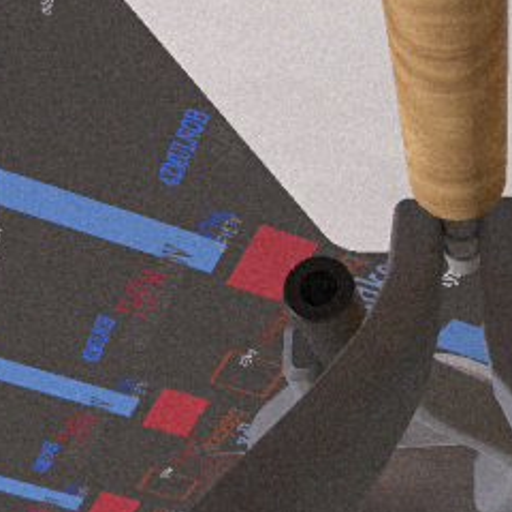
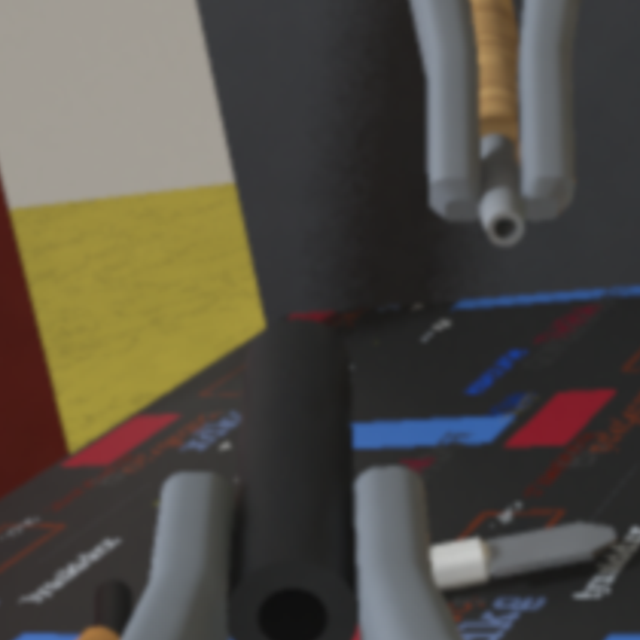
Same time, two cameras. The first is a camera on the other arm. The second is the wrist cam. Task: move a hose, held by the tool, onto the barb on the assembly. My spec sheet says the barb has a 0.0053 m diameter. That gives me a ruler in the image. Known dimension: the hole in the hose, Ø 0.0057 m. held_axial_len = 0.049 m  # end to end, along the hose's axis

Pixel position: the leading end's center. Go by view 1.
(318, 288)

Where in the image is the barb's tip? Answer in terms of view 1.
(463, 260)

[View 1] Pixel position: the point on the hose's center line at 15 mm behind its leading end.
(333, 318)

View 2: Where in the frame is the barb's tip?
(505, 228)

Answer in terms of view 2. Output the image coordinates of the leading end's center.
(298, 364)

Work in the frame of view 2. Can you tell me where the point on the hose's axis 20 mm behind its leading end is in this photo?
(296, 454)

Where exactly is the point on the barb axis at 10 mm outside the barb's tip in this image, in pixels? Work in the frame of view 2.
(509, 260)

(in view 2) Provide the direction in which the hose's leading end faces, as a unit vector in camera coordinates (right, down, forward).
[-0.03, -0.46, 0.89]

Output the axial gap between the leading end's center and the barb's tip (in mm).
25.0

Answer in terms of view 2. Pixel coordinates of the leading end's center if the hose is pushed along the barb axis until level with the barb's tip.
(309, 275)

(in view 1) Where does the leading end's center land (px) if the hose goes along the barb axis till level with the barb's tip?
(295, 225)

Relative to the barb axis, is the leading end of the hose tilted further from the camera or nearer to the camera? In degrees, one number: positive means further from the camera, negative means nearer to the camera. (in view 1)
0

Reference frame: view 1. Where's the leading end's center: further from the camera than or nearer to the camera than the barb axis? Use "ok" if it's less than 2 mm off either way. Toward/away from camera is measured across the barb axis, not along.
further

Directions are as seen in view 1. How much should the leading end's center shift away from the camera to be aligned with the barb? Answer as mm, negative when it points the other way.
-10.0

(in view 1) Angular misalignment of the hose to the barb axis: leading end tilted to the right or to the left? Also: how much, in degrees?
2° left

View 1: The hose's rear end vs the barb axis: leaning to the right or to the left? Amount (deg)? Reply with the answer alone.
2° right
